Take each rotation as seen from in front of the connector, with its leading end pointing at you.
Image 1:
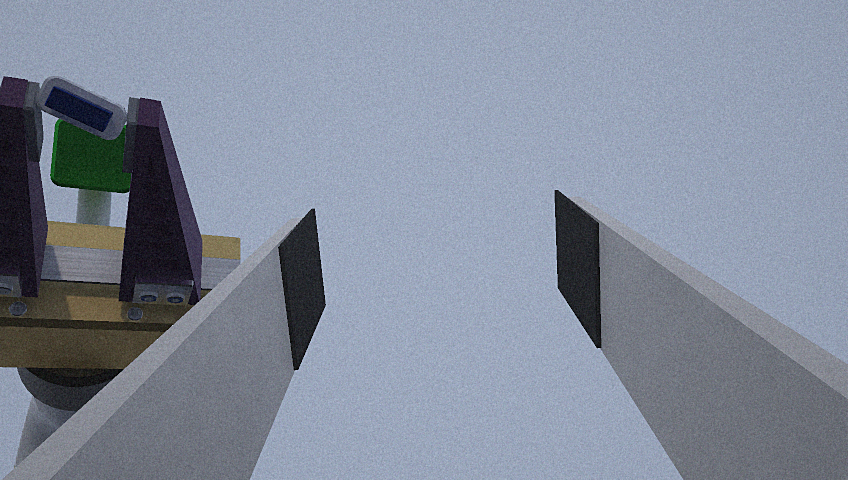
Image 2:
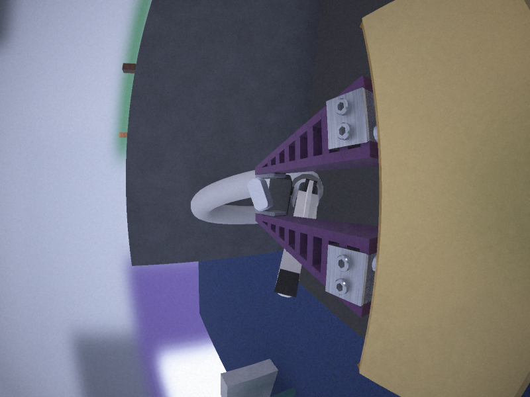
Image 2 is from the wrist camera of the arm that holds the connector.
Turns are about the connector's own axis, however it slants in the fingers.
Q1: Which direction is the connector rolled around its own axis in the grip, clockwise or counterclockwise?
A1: clockwise
